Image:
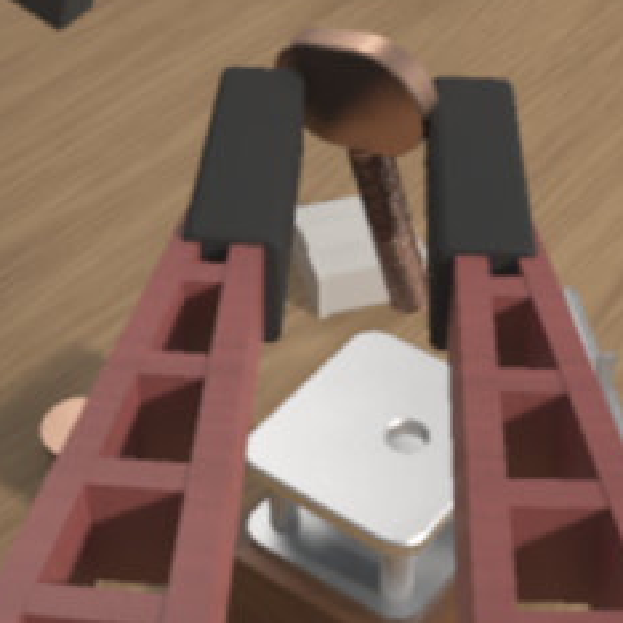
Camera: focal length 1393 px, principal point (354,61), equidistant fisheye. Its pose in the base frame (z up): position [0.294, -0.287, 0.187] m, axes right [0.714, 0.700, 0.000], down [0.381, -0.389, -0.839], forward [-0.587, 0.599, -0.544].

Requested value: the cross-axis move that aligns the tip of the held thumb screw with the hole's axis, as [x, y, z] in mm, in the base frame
[-1.0, 1.2, 0.0]

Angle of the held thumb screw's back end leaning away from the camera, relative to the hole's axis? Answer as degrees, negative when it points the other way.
1.3

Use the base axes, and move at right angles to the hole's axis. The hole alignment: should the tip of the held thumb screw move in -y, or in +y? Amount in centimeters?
+y, 0.12 cm

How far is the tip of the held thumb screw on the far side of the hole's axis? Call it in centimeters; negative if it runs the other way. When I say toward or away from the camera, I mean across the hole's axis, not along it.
-0.16

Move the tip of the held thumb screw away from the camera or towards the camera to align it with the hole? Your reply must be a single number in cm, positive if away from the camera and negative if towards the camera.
0.16

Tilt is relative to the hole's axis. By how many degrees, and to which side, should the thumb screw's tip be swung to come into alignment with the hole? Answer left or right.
13.3 degrees, left

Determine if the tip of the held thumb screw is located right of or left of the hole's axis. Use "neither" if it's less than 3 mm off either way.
neither

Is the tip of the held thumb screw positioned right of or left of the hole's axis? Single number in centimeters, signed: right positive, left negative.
-0.01

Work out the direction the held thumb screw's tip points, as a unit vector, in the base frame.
[0.19, 0.14, -0.97]
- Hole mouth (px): (407,436)
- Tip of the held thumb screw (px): (411,300)
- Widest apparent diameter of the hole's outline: 43 px
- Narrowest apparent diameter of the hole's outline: 31 px
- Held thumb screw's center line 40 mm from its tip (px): (343,56)
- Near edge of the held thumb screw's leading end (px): (411,314)
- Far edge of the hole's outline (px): (407,420)
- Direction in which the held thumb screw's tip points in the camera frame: [0.23, 0.83, 0.50]
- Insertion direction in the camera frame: [0.00, 0.84, 0.54]
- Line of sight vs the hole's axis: 41.6°
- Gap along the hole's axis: 2.97 cm
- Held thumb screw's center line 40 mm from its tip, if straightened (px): (419,54)
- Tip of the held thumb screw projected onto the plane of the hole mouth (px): (406,443)
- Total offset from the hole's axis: 0.16 cm
